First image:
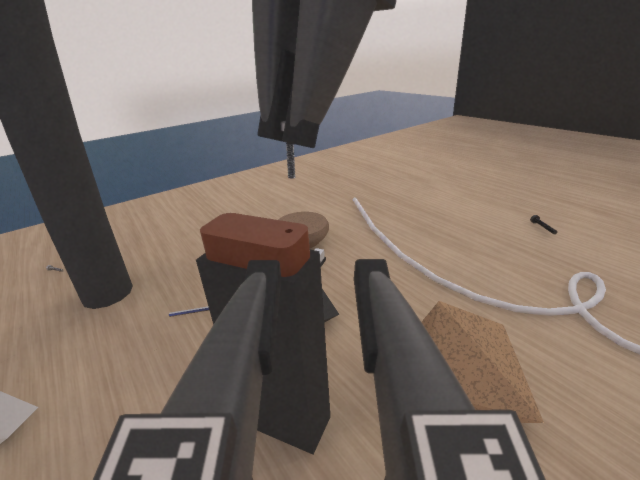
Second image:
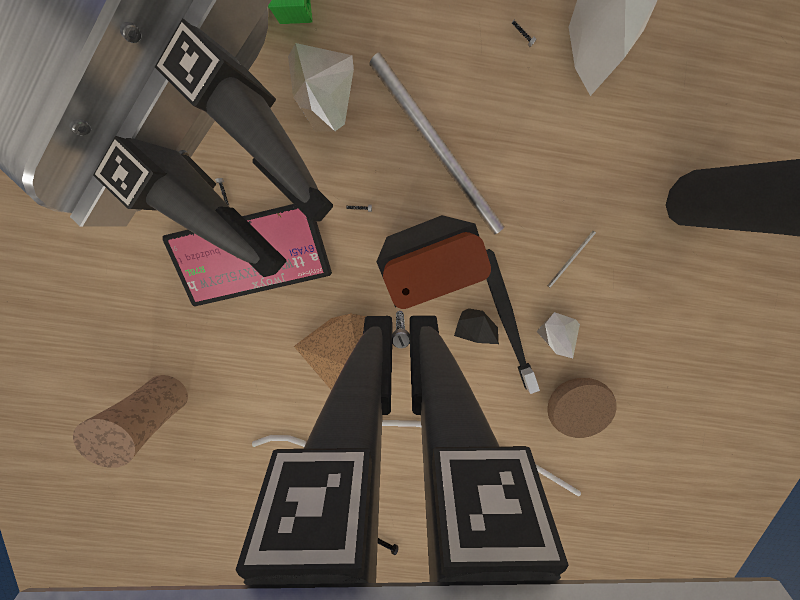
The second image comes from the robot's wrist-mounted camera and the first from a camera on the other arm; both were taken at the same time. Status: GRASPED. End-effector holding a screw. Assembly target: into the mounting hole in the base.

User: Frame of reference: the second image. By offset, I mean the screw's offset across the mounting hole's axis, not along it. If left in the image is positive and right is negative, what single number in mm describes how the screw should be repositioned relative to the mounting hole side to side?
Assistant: -2.7 mm
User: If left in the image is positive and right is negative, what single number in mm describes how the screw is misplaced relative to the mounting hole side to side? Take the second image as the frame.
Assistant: +2.7 mm
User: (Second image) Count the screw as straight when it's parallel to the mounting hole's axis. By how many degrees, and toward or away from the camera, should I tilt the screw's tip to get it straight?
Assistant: 4 degrees, away from the camera.
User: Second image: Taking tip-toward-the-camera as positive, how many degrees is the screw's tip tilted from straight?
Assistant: 4 degrees
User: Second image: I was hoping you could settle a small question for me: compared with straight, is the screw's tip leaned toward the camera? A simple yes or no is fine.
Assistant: Yes
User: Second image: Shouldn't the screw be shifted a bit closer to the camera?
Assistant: Yes
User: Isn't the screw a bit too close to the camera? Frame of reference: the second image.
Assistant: No
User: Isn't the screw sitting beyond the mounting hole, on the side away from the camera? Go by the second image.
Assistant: Yes
